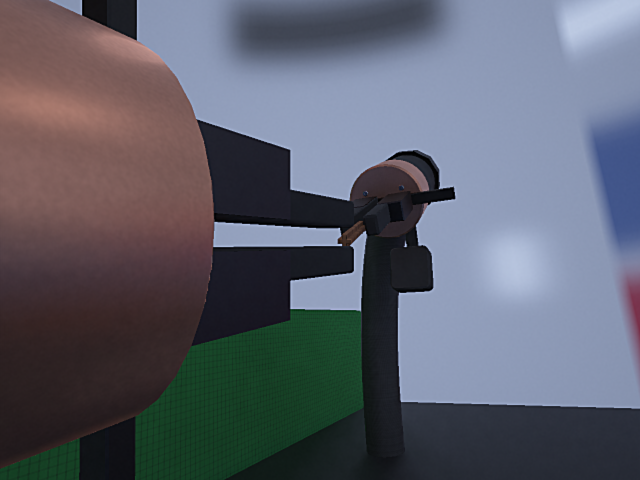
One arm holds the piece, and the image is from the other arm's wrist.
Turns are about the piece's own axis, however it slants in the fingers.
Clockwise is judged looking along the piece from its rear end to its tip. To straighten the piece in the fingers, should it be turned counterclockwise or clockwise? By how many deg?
9° clockwise
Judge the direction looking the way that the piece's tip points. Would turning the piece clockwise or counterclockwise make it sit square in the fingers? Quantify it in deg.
9° clockwise
